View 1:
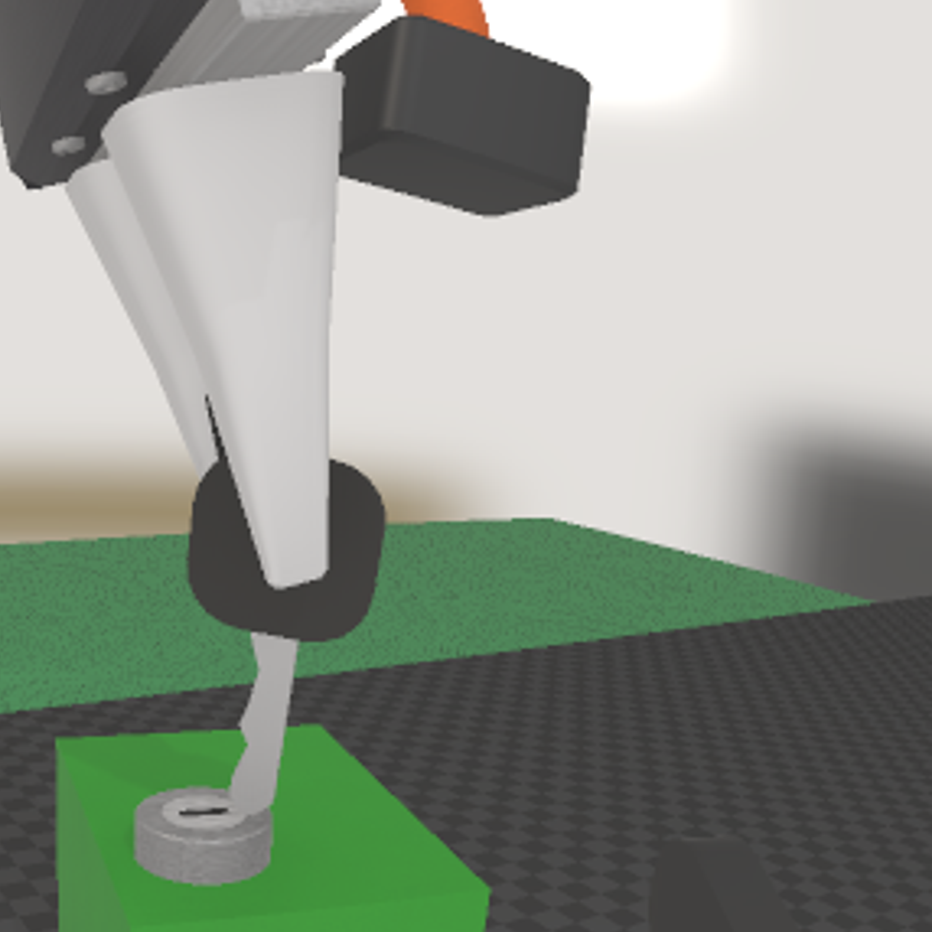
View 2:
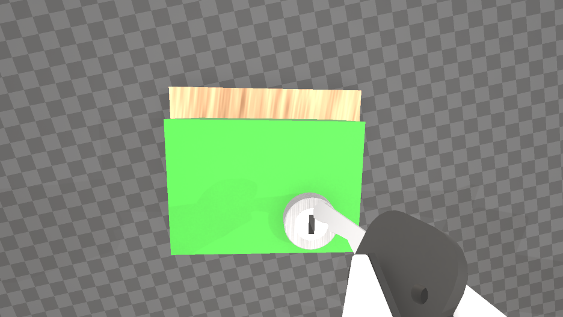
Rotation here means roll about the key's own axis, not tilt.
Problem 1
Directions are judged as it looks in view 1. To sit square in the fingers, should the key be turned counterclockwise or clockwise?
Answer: Counterclockwise
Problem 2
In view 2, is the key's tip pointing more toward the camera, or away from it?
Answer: Away
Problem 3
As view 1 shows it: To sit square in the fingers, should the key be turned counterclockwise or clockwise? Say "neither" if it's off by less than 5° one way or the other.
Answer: Counterclockwise
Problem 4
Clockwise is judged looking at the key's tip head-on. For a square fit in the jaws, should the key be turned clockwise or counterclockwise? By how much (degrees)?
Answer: 26.4° clockwise
